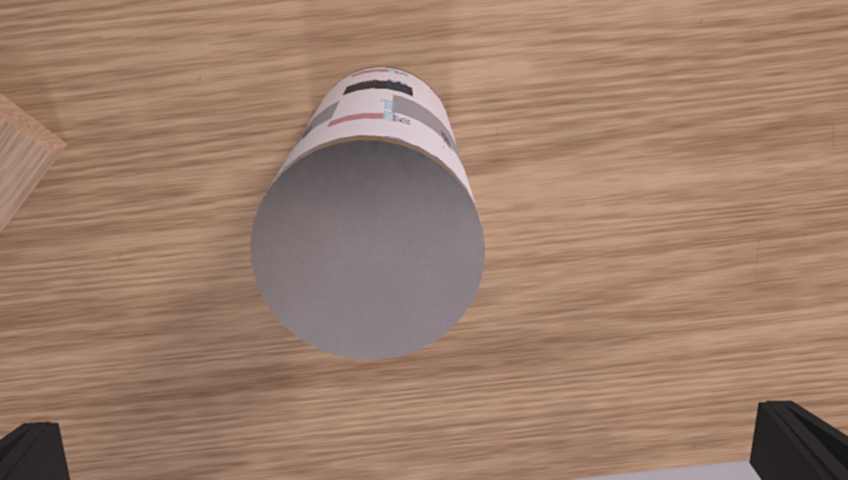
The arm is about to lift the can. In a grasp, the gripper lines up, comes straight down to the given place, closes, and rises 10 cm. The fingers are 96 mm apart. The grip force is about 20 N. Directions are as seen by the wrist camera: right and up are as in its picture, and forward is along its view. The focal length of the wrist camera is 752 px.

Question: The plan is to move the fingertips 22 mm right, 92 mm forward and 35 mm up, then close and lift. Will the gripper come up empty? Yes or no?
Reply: Yes

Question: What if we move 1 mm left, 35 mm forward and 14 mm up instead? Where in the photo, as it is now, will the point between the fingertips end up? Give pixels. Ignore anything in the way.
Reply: (409, 319)

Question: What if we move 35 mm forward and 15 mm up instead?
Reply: (415, 308)

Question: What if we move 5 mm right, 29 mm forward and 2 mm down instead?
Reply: (440, 408)

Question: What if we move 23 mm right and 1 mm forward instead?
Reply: (574, 441)

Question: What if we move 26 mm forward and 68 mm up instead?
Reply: (414, 13)
